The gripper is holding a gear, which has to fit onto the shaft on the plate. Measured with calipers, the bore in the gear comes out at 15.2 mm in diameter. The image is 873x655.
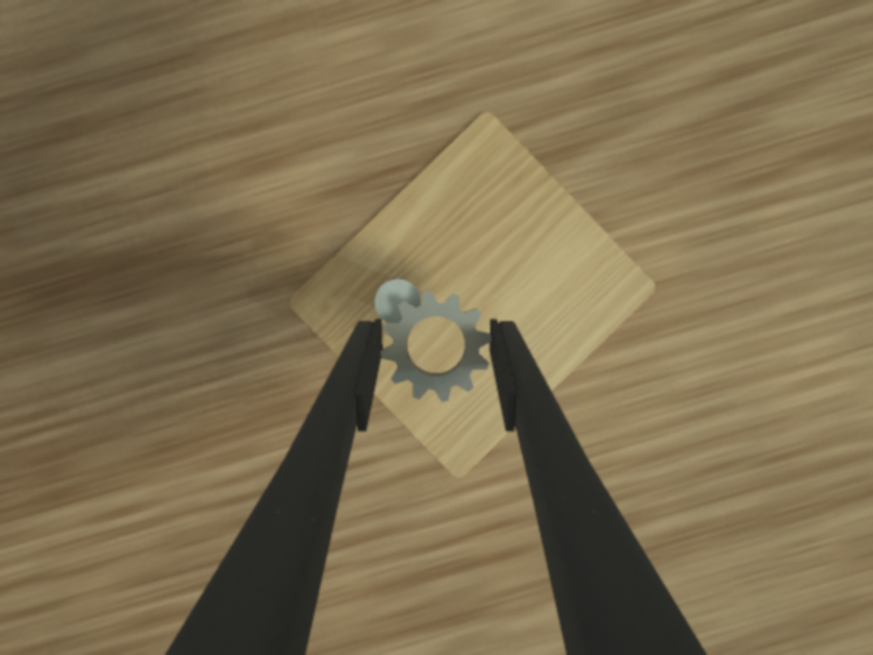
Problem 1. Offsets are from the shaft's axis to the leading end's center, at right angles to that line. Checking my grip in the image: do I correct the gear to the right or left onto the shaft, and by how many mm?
Left, 10 mm
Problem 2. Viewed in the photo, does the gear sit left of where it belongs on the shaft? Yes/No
No
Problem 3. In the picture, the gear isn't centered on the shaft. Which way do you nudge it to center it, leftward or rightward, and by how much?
Leftward, 10 mm
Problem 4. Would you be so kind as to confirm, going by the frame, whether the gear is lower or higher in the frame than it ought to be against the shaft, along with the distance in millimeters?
Lower, 11 mm
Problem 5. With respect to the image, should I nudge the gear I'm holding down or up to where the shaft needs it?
up
